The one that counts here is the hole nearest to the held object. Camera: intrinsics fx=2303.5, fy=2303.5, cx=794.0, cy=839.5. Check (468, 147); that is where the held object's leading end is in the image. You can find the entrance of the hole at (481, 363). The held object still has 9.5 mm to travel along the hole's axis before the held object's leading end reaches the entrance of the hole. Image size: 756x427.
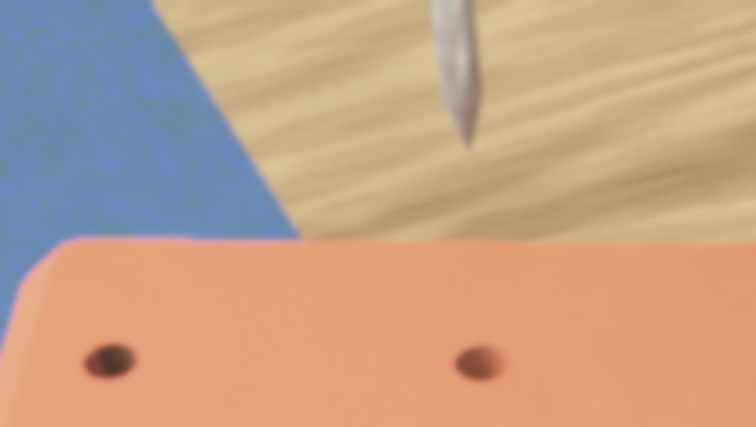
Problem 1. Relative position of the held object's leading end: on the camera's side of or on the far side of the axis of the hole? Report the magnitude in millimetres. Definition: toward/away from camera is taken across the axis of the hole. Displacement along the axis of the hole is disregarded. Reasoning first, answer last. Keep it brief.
Tip at (468, 147), hole at (481, 363)
Gap along the axis ≈ 9.5 mm
Pushed straight in, it lands at (486, 311)
Its miss has a component of 50.7 px away from the camera
Scale that way ≈ 13.52 px/mm
Offset = 50.7 / 13.52 = 3.8 mm
Answer: 3.8 mm to the far side
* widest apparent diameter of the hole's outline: 56 px
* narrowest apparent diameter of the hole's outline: 37 px
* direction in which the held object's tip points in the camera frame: [-0.01, 0.65, 0.76]
